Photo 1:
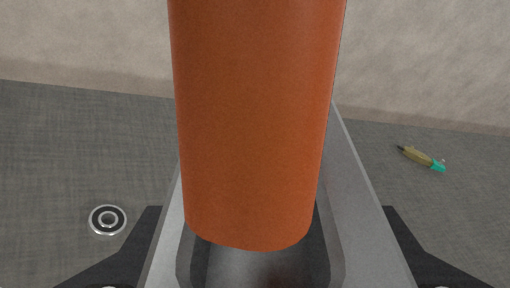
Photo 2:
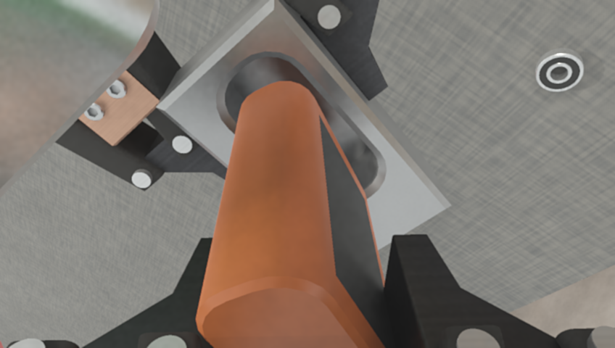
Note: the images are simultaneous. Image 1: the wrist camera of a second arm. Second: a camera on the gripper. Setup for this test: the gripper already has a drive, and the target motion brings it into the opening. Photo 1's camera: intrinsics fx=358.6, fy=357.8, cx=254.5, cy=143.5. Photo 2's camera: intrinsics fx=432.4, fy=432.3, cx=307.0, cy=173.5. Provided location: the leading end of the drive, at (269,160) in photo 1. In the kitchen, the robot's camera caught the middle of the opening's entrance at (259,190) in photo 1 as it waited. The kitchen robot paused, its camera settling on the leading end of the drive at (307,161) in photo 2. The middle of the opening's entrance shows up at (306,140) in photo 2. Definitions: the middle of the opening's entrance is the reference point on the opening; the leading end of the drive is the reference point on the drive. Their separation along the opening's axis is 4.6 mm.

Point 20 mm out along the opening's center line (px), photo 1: (260,69)
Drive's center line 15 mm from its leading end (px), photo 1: (275,67)
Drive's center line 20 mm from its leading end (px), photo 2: (310,223)
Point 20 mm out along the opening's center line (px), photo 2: (311,194)
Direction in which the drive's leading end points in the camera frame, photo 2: [-0.03, -0.58, 0.81]
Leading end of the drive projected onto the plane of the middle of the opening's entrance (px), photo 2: (306,150)
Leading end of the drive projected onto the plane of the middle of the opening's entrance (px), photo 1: (268,183)
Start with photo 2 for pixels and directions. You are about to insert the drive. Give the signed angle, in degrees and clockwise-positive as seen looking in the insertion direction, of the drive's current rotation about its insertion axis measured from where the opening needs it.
+14°
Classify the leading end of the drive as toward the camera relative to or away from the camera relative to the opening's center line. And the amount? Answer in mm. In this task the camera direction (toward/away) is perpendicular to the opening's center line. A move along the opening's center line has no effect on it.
2.4 mm away
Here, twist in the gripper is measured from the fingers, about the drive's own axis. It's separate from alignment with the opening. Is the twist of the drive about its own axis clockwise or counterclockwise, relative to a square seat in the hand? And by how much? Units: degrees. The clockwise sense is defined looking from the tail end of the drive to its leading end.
26 degrees counterclockwise
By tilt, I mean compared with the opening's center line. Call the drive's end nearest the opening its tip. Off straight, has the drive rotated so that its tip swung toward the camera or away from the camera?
Toward the camera
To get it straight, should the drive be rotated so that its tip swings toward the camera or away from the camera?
Away from the camera
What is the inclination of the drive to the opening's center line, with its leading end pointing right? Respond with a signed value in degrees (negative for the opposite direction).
1
